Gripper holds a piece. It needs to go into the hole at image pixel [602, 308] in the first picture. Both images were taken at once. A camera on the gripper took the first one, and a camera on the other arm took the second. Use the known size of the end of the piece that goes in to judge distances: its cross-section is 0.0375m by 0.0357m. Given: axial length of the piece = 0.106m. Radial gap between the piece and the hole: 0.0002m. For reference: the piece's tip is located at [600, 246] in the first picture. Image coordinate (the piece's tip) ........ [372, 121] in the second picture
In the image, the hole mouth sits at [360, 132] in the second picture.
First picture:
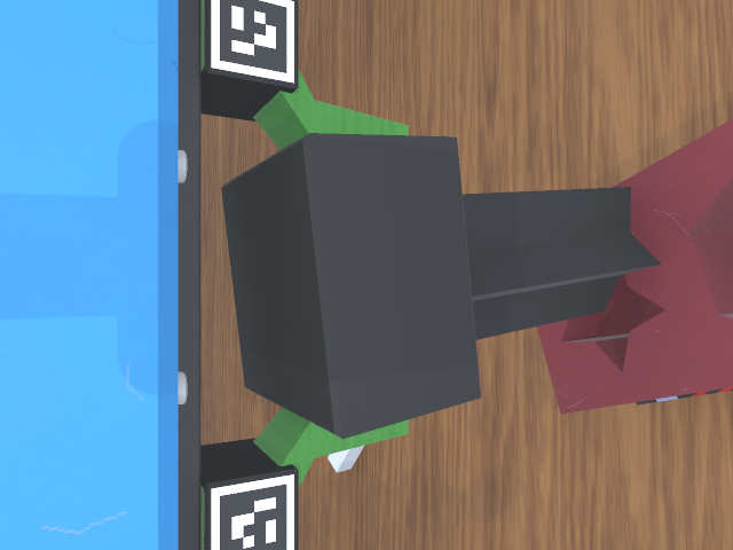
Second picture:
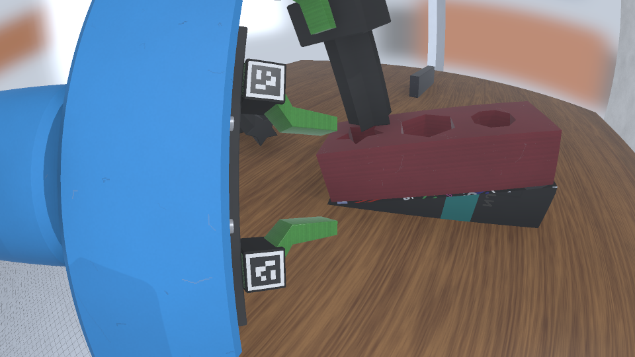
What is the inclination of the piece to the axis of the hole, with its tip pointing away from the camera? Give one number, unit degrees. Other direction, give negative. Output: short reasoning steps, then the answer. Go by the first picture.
If it were straight, the piece would be seen about 38° from end-on
It's seen about 36° from end-on
Its rear end leans 38 - 36 = 2° towards the camera, so its tip points away from the camera
So: 2

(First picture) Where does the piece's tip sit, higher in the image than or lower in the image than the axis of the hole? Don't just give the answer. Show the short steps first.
Tip at [600, 246], hole at [602, 308]
Gap along the axis ≈ 2.0 mm
Pushed straight in, it lands at [605, 246]
Its miss has a component of 61.8 px up in the image
Scale that way ≈ 3.28 px/mm
Offset = 61.8 / 3.28 = 18.8 mm
So: higher

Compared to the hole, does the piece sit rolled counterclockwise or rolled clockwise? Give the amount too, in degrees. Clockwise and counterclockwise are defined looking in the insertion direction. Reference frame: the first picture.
clockwise, 19°

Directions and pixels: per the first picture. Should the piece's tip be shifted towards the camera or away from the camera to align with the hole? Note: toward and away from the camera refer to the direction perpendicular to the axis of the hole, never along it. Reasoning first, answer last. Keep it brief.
The first picture: tip at [600, 246], hole at [602, 308]
The second picture: tip at [372, 121], hole at [360, 132]
Let g be the gap along the axis, d the offset away from the first picture's camera, and s the offset downward in the first picture
s ≈ -18.8 mm
In the first picture it looks -1.8 mm out along the axis: 0.61 g + 0.79 d + 0.07 s = -1.8
In the second picture it looks 7.2 mm out along the axis: 0.93 g + 0.19 d - 0.31 s = 7.2
Solving: g = 1.9 mm, d = -2.1 mm
So: away

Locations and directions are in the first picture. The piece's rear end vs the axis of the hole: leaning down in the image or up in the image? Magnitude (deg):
down, 5°
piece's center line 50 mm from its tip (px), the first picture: [475, 262]
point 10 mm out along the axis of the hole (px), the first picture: [579, 310]
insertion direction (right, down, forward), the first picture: [0.88, -0.04, 0.48]
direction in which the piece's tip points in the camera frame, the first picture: [0.86, -0.12, 0.50]
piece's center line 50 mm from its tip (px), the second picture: [356, 62]
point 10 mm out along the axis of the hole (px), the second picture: [357, 120]
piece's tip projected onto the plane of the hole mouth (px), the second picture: [372, 123]

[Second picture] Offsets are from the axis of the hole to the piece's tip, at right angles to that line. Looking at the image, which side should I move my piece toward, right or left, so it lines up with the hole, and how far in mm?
Left, 11.2 mm

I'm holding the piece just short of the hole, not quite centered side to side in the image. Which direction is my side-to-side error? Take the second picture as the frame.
Rightward.
